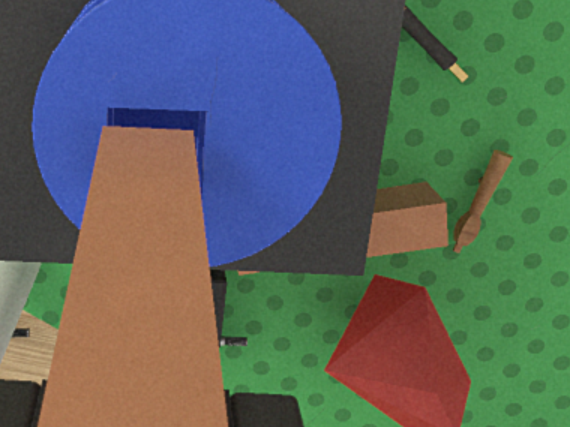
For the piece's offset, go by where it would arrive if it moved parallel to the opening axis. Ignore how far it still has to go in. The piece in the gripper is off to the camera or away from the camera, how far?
Away from the camera, 2.0 mm.

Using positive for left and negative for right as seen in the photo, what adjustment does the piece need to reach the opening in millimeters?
-2.7 mm

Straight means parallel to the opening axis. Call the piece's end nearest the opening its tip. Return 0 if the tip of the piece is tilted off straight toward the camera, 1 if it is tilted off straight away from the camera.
0
